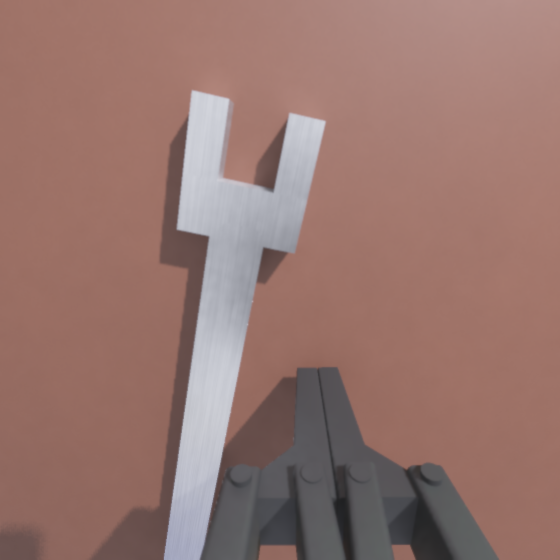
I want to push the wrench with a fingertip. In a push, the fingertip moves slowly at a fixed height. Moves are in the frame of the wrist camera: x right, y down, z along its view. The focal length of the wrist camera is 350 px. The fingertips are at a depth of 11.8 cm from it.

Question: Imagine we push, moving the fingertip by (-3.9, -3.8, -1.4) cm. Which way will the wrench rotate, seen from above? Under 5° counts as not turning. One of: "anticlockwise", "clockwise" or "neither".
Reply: anticlockwise
